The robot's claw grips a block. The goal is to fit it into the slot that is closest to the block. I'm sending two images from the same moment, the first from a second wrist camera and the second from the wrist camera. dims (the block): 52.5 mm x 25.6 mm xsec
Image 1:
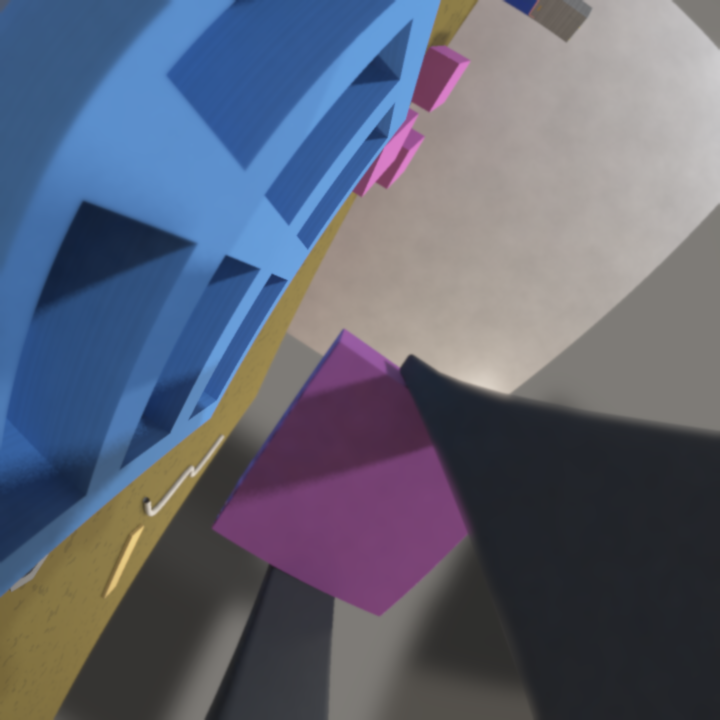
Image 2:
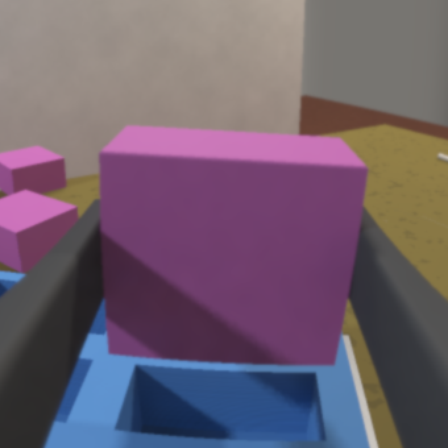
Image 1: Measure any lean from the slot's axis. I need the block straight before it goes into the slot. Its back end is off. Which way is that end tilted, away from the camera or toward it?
Away from the camera.

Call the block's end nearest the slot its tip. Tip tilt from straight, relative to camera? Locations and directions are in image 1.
2° toward the camera.

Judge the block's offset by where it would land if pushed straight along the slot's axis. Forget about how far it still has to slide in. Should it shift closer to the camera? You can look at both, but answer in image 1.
No

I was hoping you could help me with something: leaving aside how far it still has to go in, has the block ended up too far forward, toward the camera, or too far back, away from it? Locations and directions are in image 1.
forward

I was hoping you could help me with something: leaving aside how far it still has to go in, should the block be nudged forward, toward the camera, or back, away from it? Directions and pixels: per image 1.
back

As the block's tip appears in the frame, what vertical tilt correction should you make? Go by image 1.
Tip tilted down

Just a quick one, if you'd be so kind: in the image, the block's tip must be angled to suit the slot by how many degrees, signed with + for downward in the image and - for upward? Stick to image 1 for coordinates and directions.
+2°
